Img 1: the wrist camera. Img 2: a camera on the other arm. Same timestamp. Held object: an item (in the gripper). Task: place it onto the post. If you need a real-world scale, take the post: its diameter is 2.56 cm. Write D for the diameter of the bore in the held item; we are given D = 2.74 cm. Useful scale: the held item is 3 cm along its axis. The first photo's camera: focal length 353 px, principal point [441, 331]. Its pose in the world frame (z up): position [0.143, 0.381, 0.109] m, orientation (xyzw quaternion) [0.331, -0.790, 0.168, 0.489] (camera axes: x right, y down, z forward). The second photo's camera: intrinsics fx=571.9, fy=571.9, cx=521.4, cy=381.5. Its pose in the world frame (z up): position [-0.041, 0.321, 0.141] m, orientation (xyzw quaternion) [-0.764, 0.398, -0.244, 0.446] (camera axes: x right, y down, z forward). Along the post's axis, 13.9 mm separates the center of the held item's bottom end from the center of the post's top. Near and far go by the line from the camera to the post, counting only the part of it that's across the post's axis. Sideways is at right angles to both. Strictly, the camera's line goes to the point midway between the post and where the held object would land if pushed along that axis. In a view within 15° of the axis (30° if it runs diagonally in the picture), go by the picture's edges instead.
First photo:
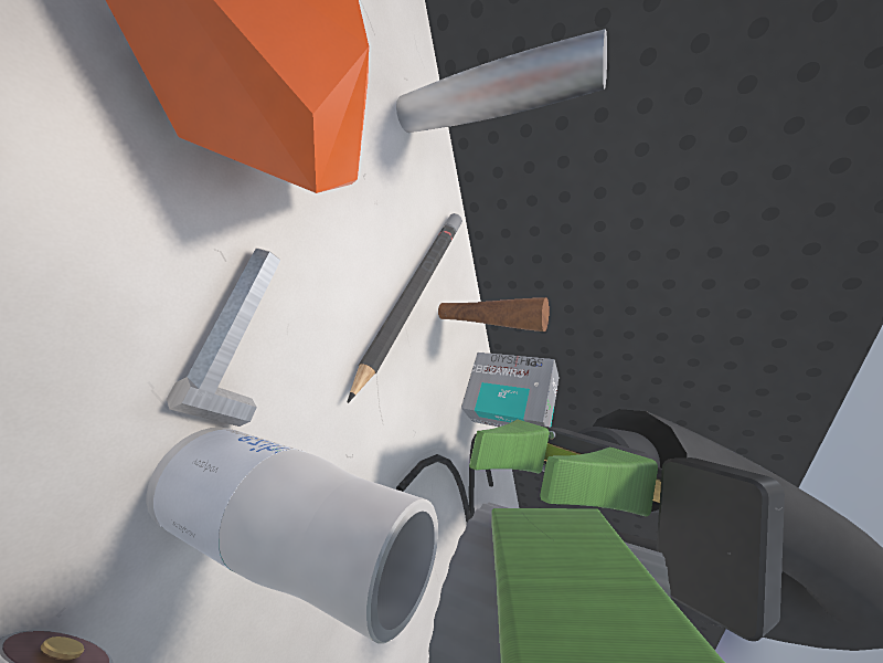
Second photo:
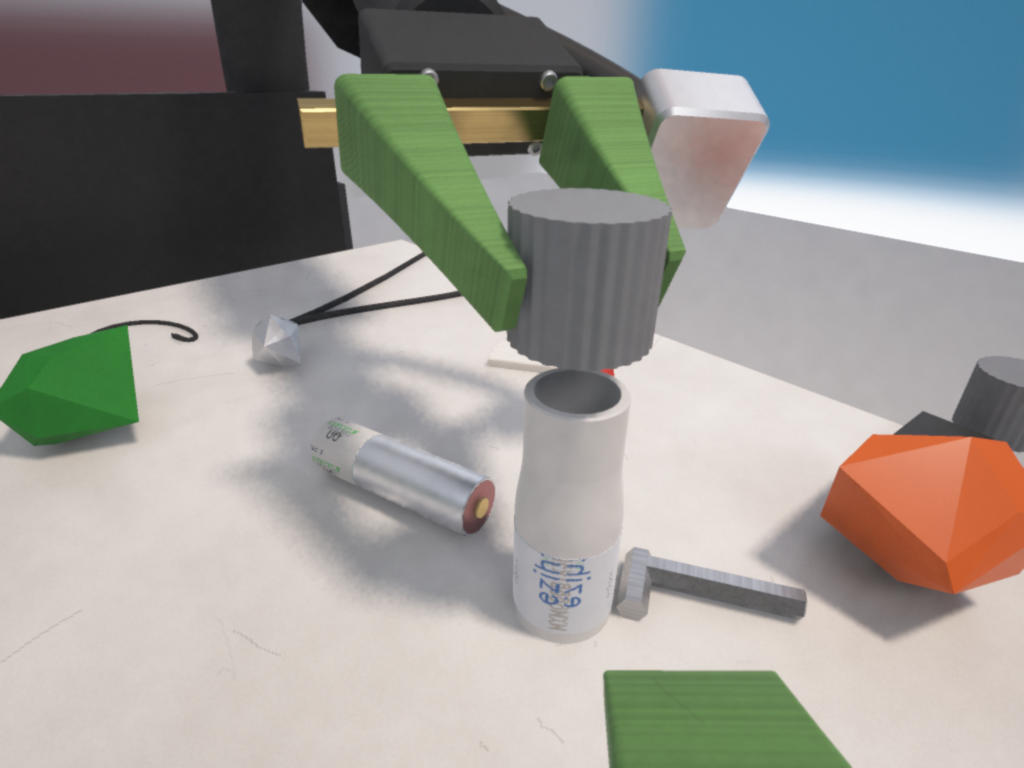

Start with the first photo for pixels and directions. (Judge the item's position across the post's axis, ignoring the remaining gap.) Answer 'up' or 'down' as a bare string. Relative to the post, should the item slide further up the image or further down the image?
up
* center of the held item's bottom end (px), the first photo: [471, 598]
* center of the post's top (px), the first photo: [409, 566]
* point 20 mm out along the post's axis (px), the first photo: [504, 608]
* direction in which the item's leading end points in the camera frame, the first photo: [-0.88, -0.06, 0.46]
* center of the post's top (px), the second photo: [577, 390]
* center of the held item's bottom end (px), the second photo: [578, 337]
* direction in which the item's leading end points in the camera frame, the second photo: [-0.02, 0.87, 0.49]
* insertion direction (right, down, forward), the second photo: [-0.02, 0.87, 0.48]
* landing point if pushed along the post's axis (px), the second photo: [575, 389]
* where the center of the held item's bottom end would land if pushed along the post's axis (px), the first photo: [407, 570]
